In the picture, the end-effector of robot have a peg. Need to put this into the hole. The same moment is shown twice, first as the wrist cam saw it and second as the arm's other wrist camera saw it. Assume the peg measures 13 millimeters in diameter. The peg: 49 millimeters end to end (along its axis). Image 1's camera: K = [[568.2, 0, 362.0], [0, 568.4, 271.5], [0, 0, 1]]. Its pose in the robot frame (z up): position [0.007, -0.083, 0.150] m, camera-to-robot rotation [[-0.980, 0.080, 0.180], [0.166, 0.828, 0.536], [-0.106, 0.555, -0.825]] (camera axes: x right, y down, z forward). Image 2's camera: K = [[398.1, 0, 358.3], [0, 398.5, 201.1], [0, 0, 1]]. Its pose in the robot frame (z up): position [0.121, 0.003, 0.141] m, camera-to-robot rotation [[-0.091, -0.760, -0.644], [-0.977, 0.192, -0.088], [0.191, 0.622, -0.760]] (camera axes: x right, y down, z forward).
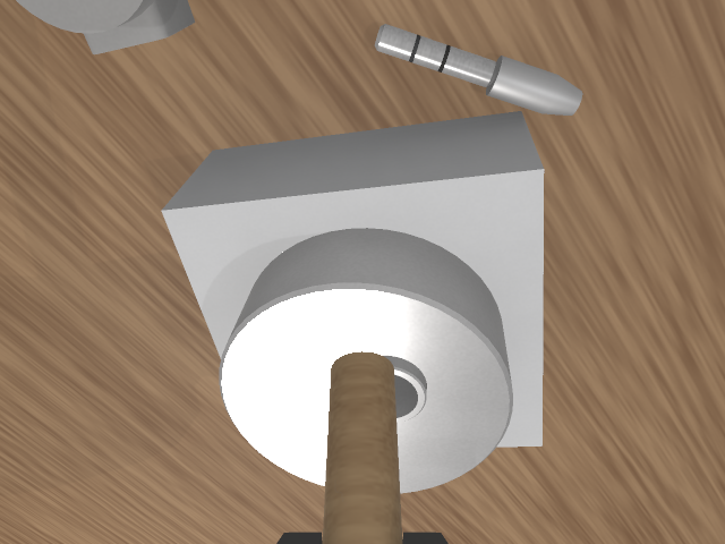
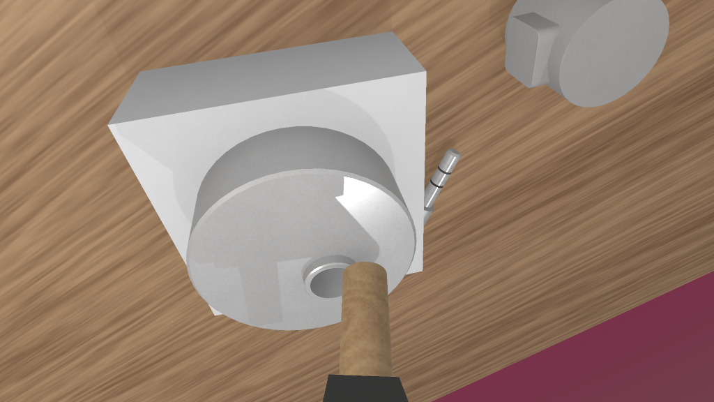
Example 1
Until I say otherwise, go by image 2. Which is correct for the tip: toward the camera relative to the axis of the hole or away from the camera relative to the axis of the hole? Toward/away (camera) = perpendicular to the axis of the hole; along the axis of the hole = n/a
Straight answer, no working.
Toward
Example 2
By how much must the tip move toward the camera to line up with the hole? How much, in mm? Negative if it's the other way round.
-3
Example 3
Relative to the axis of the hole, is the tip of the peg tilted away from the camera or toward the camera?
Toward
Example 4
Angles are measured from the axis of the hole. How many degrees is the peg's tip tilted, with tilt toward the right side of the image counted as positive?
12°
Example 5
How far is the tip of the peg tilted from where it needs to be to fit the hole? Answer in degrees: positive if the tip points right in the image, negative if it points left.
+12°
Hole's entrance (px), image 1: (385, 396)
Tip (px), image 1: (362, 371)
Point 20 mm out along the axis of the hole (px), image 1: (378, 476)
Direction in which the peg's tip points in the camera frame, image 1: [0.00, -0.70, 0.71]
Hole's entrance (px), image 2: (333, 283)
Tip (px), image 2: (364, 274)
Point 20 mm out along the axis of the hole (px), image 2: (343, 342)
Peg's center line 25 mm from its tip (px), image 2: (365, 358)
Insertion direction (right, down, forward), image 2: [-0.19, -0.62, 0.76]
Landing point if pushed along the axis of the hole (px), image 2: (363, 269)
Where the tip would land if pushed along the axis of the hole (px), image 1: (363, 364)
